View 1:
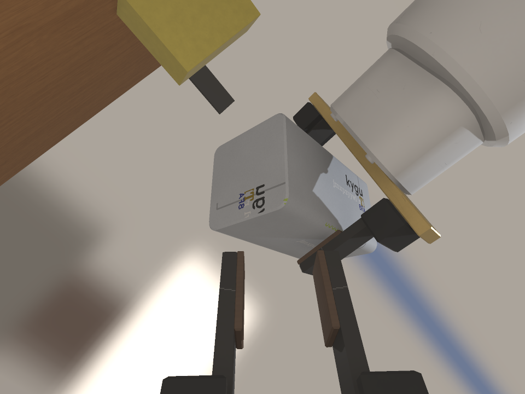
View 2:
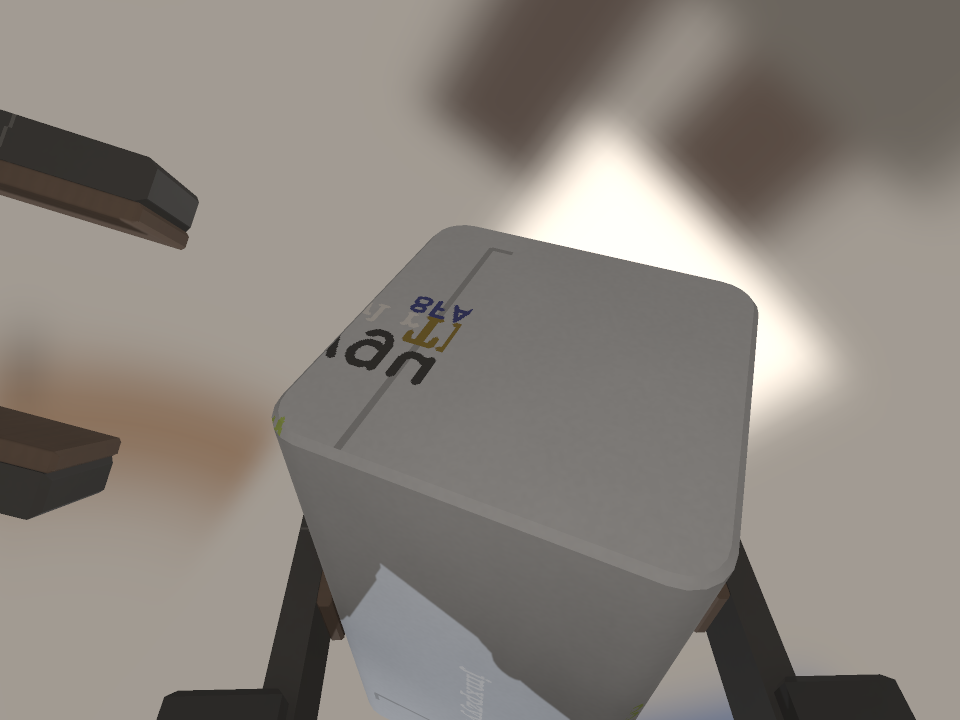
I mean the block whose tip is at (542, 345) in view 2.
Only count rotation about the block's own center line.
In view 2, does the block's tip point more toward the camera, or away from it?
Toward
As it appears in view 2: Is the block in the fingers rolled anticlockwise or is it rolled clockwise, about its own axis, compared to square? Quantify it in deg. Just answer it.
Clockwise, 24 degrees
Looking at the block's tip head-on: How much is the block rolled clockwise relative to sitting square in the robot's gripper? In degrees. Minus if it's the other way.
24
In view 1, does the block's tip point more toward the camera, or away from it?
Toward
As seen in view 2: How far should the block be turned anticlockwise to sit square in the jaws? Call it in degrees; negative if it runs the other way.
24
